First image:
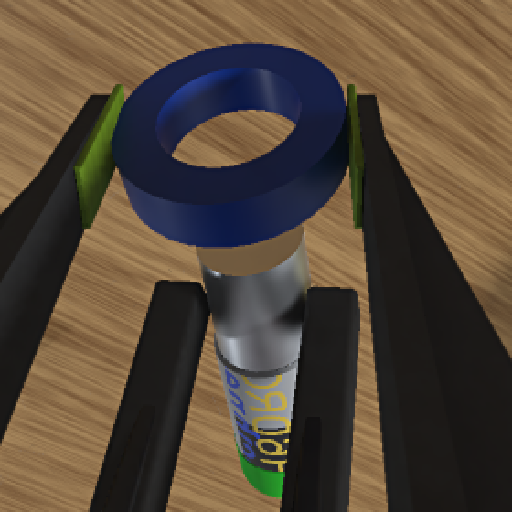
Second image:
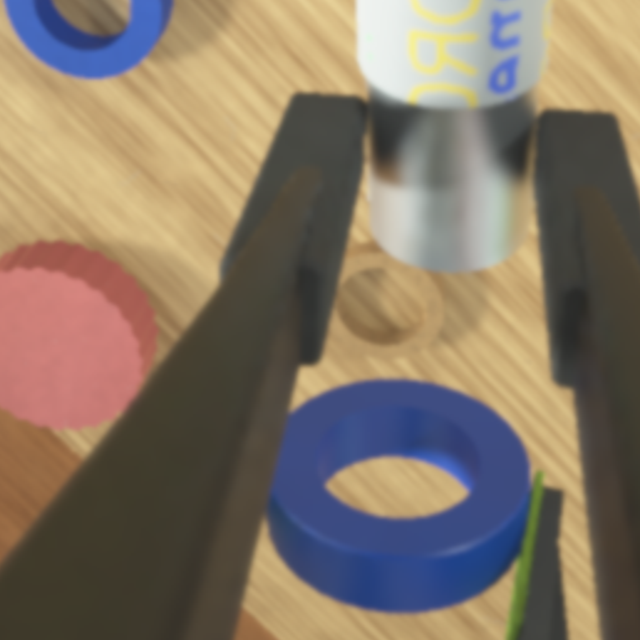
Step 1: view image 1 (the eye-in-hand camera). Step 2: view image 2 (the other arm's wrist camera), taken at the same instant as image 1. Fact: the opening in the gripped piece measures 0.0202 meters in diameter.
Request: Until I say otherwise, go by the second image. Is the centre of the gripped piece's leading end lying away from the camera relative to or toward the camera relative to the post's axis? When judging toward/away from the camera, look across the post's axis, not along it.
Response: Toward
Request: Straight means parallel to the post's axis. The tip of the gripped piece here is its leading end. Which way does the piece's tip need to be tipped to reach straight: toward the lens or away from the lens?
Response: Toward the lens, by 9°.
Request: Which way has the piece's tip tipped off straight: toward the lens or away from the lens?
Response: Away from the lens, by 9°.
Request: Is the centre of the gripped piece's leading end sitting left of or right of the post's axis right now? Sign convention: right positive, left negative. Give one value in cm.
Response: -0.6
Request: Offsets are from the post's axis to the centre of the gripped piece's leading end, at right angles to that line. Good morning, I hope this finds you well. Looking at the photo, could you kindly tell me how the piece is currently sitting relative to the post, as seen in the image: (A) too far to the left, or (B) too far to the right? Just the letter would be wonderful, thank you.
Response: A
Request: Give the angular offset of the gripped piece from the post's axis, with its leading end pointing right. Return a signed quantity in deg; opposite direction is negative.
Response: +2
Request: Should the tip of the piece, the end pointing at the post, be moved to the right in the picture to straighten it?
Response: No
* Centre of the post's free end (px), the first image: (249, 235)
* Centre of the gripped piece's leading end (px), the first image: (238, 156)
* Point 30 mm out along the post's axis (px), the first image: (221, 90)
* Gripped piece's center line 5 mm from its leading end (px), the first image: (232, 131)
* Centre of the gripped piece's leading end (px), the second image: (397, 458)
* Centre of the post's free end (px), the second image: (449, 218)
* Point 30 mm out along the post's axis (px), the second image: (446, 395)
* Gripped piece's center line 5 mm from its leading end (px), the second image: (396, 490)
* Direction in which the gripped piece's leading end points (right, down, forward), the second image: [0.01, -0.92, -0.39]
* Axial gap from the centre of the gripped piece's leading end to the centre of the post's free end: 2.7 cm
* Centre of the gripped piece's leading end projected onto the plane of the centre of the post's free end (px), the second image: (396, 294)
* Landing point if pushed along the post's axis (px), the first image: (264, 295)
